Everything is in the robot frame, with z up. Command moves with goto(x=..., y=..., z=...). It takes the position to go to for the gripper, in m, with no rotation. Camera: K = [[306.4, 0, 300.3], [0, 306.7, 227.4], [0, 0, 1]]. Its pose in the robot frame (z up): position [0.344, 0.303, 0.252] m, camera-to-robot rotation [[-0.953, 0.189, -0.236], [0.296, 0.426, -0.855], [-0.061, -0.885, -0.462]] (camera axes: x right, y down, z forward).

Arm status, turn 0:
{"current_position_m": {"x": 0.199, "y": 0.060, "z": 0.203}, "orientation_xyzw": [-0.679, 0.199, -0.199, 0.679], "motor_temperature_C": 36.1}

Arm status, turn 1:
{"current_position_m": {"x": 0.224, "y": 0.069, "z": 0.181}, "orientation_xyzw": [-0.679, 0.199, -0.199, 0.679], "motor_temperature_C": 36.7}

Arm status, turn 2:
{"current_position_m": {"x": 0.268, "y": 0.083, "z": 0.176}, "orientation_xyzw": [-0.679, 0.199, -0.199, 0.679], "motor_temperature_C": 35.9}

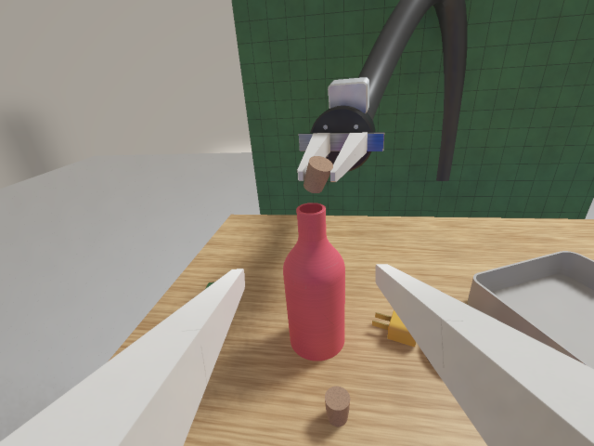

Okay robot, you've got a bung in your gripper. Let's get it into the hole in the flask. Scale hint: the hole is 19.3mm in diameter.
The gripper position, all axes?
{"x": 0.268, "y": 0.083, "z": 0.176}
